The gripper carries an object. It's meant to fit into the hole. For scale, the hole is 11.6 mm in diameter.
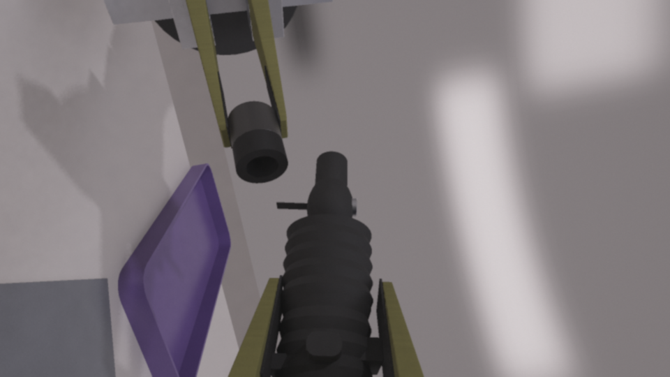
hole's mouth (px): (262, 167)
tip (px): (332, 160)
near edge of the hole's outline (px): (258, 157)
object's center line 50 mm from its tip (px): (326, 299)
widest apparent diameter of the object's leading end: 29 px
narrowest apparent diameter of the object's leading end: 19 px
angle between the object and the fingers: 28°
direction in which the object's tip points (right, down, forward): [0.03, -0.81, 0.58]
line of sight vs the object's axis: 51°
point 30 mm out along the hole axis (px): (277, 238)
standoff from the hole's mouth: 7.1 mm
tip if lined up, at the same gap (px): (265, 182)
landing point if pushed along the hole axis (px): (327, 145)

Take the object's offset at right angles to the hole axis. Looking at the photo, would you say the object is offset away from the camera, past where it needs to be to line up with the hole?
No

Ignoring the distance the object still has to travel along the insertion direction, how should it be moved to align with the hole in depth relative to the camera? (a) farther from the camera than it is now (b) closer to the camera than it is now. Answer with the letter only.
a
